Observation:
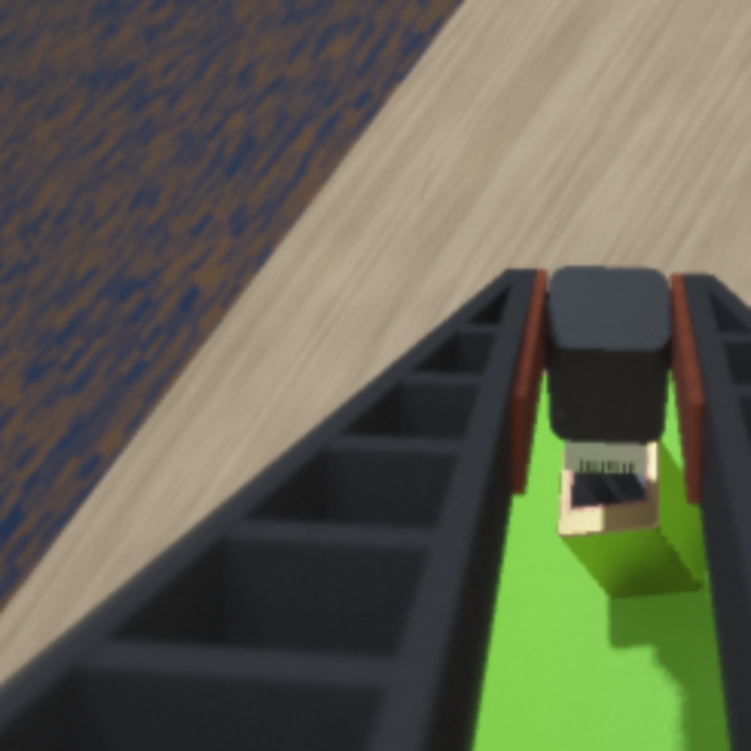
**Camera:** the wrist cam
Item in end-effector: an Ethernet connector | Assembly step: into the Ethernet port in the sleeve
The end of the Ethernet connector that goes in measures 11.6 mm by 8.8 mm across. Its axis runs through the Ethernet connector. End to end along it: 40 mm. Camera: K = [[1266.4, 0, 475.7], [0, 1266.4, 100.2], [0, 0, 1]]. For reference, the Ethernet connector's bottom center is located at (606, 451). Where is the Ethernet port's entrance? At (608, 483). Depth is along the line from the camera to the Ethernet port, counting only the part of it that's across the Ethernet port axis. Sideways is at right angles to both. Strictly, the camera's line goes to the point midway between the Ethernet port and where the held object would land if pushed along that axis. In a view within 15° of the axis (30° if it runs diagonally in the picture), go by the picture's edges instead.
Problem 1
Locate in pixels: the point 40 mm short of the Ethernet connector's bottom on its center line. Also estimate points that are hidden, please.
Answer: (608, 306)

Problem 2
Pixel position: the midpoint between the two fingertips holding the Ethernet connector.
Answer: (608, 310)

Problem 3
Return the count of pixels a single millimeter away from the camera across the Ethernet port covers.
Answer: 5.7

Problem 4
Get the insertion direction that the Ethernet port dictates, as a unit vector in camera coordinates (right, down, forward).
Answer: [0.42, 0.67, 0.61]

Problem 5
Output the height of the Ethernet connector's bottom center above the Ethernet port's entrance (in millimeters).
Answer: 11.0 mm

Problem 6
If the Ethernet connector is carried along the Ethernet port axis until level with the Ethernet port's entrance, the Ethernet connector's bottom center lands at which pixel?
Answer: (632, 488)

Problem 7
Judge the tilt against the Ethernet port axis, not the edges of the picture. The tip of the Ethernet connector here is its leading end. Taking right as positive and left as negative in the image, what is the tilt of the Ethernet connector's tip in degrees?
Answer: -15°

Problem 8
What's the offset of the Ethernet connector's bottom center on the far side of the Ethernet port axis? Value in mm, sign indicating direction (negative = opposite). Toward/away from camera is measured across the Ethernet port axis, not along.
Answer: -3.2

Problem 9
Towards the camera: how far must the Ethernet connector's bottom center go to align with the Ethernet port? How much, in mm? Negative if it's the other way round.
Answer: -3.2

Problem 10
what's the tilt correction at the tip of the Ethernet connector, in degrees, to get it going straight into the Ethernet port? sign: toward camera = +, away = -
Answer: +16°
